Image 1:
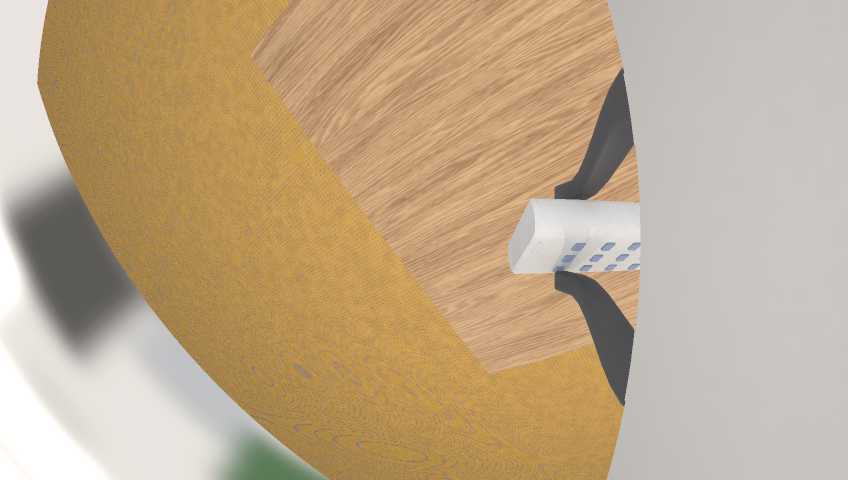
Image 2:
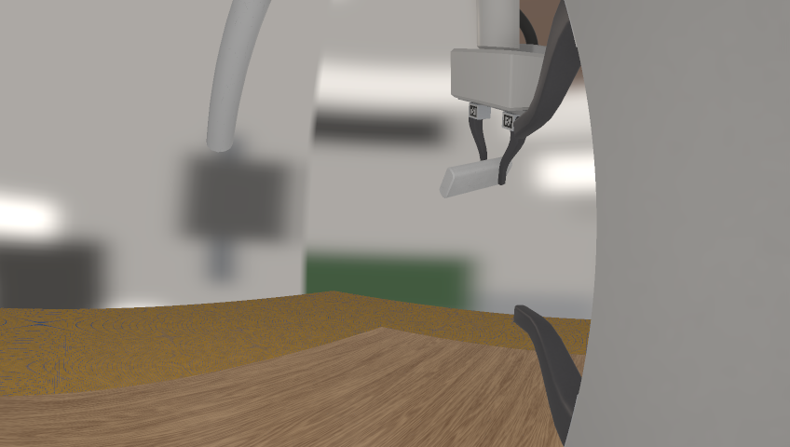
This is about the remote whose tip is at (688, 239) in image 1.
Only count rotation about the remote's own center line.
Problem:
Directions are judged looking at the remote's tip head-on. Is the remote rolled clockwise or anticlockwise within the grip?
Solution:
clockwise

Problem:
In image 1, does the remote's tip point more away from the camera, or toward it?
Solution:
away

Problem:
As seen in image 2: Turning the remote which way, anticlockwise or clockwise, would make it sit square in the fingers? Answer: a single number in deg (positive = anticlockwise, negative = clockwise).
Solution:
27
